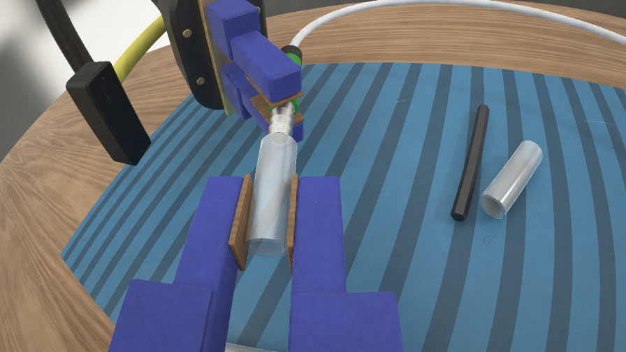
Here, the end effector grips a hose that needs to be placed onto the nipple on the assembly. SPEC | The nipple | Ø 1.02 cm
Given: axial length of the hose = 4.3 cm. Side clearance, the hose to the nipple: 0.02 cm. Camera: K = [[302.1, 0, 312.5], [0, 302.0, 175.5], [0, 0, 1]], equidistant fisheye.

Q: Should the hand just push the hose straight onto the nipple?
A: Yes. It's lined up and straight, so push it straight on.

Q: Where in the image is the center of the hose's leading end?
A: (279, 145)

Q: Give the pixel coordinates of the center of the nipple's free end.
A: (279, 139)

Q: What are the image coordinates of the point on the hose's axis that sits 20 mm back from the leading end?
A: (273, 187)

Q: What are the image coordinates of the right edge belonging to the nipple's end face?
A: (289, 140)

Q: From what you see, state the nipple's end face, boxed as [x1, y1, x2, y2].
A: [269, 132, 289, 146]

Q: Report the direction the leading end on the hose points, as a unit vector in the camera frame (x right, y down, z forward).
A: [0.02, -0.79, 0.61]

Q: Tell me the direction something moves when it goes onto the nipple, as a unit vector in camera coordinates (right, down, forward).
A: [0.01, -0.79, 0.61]

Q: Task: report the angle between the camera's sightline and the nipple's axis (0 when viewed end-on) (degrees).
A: 46

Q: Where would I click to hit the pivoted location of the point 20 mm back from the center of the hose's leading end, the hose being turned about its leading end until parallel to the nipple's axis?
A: (274, 188)

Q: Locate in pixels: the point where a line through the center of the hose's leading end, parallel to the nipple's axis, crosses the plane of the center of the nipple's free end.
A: (279, 139)
